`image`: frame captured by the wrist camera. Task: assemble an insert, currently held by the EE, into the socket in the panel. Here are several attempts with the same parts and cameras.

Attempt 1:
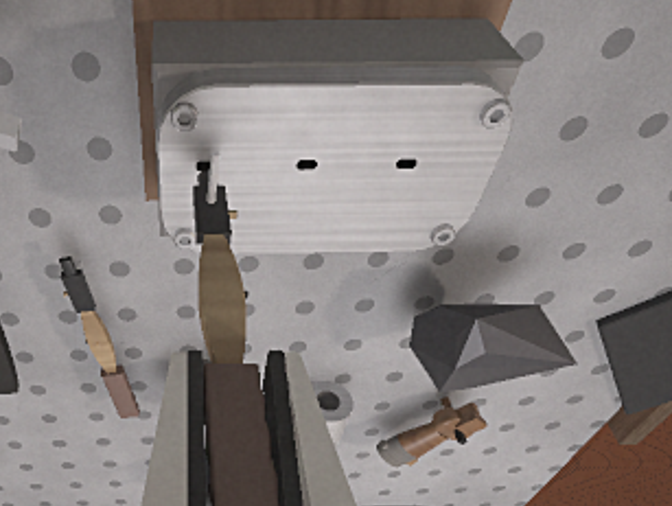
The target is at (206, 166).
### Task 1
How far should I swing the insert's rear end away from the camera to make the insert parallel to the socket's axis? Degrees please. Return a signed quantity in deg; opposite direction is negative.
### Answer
1
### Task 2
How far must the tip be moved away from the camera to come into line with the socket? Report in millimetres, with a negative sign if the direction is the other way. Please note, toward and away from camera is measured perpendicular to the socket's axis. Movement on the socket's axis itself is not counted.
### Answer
-0.1
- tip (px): (206, 176)
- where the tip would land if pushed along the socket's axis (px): (206, 166)
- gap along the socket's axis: 3.5 mm

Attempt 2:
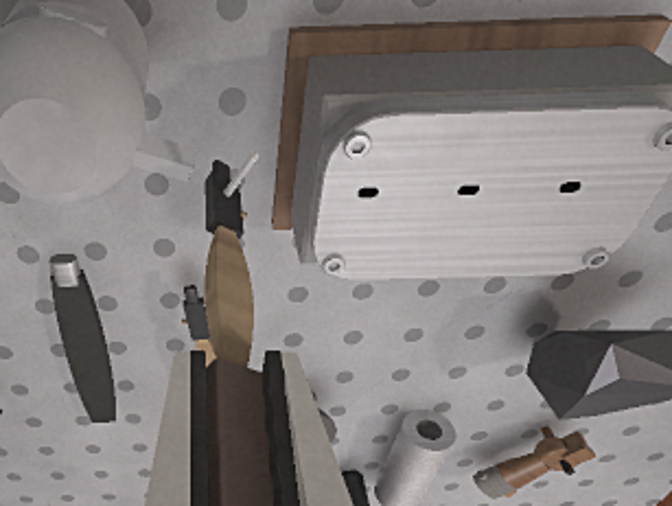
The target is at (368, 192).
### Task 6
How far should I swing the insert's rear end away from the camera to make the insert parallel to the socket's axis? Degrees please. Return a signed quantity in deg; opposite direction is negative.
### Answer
-4
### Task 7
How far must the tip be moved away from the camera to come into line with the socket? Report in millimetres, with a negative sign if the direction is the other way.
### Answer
16.4
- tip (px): (221, 166)
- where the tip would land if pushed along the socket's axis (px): (220, 163)
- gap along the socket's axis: 1.2 mm

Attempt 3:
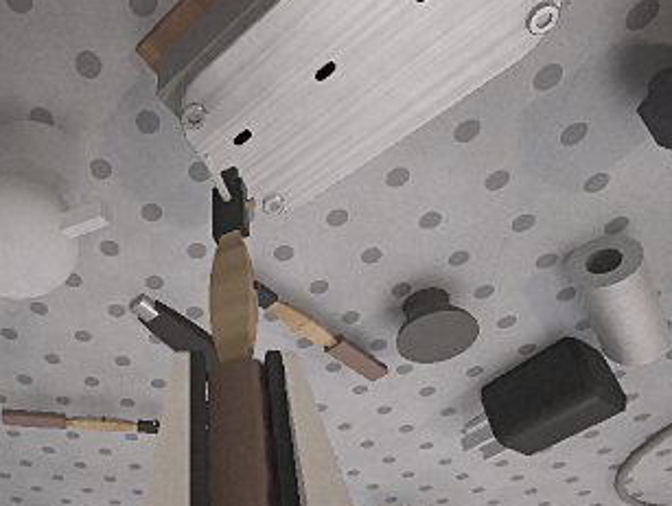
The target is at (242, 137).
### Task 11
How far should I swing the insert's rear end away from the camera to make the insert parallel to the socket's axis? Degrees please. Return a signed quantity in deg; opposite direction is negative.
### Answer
0
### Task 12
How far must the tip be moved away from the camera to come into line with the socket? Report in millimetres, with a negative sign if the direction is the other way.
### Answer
0.7
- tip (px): (228, 172)
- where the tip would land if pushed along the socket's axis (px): (227, 135)
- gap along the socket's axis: 14.0 mm

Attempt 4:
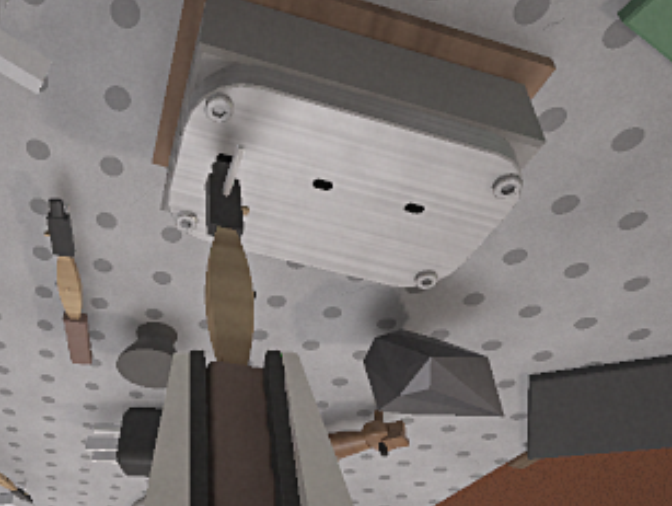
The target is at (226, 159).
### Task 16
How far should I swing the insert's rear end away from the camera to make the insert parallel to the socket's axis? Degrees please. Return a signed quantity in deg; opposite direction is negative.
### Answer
5
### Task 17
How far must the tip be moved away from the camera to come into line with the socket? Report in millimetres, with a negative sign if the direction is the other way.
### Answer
0.7
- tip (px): (221, 166)
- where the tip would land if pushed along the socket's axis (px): (222, 156)
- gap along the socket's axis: 3.0 mm

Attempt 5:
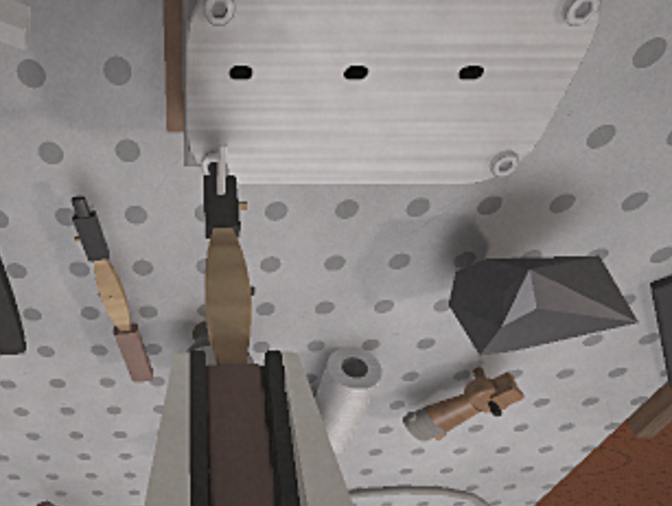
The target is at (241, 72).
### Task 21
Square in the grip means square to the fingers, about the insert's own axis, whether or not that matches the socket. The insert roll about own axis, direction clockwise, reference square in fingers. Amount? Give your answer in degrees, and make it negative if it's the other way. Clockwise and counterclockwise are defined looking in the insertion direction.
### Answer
0
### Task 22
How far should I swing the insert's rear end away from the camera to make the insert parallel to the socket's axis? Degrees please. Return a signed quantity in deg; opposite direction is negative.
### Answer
0
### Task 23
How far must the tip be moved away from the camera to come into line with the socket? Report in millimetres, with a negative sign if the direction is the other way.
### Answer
-15.4
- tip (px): (218, 165)
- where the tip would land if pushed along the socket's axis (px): (217, 154)
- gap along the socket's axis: 3.8 mm
